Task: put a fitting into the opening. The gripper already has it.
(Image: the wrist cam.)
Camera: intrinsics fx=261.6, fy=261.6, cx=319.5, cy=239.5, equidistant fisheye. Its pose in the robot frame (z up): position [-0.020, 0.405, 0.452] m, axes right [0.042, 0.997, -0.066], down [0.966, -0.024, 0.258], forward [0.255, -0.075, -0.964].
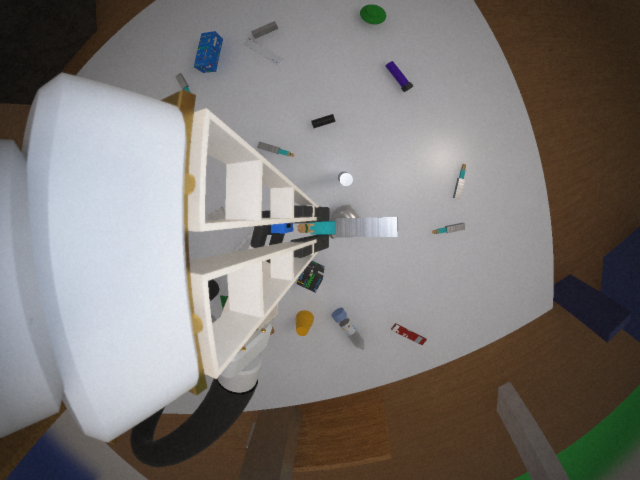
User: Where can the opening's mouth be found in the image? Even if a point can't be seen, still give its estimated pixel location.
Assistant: [288, 222]

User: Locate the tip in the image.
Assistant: [298, 228]

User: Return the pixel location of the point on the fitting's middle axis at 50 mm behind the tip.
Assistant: [370, 227]

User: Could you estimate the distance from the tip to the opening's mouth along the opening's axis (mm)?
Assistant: 10.0 mm

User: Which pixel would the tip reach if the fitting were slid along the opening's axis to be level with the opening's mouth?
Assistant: [285, 227]

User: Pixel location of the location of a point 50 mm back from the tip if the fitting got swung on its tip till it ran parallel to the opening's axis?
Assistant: [370, 231]

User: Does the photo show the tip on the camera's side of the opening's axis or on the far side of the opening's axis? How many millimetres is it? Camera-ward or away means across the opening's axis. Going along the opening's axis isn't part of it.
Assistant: Camera's side, 5.1 mm

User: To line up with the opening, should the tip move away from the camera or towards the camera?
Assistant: Away

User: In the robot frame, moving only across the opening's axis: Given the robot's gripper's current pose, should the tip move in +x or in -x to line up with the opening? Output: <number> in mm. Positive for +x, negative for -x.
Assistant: -2.5

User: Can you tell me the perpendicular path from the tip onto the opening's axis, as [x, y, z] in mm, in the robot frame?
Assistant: [-2.5, 1.7, -5.5]

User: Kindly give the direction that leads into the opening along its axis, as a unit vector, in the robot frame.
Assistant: [0.00, -0.96, -0.29]

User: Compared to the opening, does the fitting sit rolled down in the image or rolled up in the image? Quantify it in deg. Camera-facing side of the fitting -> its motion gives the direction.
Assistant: Hard to tell from this view: somewhere between 42° up and 12° down. I'd look again from closer, or from another side.

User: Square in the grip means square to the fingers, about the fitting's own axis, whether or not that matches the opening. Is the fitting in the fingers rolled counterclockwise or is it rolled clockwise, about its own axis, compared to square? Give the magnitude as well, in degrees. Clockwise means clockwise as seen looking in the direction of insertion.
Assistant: Can't tell exactly from this view: probably between 7° clockwise and 48° counterclockwise. A closer look or another angle would help.

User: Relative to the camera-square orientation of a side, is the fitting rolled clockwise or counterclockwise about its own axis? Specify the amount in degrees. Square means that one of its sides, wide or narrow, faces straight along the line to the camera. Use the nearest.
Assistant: Hard to tell from this view: somewhere between 14° clockwise and 41° counterclockwise. A closer look or another angle would help.

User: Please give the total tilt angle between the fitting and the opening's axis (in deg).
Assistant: 3°
